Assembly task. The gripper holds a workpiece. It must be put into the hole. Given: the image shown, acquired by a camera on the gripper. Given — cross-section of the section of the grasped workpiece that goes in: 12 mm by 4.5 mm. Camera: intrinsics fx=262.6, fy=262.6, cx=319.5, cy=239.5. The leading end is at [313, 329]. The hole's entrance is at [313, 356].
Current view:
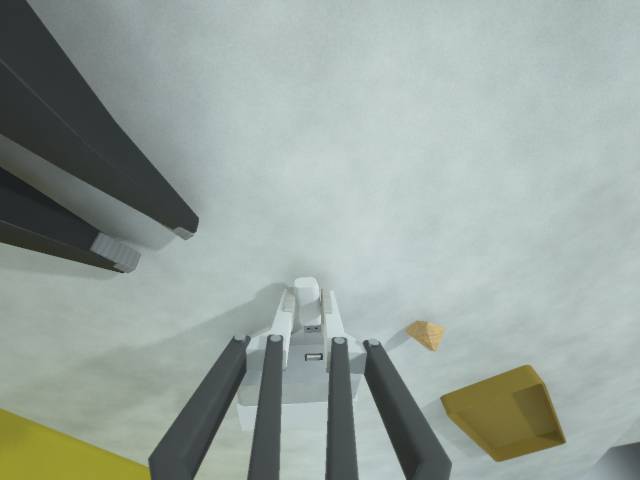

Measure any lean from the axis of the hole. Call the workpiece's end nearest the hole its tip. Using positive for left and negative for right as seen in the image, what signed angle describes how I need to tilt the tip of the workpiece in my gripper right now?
8°
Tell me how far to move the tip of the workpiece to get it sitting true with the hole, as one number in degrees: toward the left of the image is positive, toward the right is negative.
8°
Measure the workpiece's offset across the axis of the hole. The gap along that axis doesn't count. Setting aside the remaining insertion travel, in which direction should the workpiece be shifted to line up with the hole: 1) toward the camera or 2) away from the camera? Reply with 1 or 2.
1
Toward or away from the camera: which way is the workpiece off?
Away from the camera
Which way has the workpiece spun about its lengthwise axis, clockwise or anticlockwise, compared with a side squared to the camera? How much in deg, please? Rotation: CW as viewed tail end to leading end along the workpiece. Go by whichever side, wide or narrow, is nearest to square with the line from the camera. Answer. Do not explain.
9° clockwise
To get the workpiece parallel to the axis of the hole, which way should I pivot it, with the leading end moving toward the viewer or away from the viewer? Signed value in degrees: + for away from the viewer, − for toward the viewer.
-6
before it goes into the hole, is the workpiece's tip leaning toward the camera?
no
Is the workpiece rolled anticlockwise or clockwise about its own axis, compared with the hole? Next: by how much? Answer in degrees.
4° clockwise
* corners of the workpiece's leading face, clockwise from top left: [304, 327], [321, 326], [321, 332], [304, 333]
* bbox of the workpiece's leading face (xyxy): [304, 326, 321, 333]
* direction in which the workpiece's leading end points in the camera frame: [0.07, 0.77, 0.64]
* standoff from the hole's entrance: 15.5 mm
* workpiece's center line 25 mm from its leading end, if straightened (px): [315, 305]
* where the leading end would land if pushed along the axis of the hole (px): [312, 343]
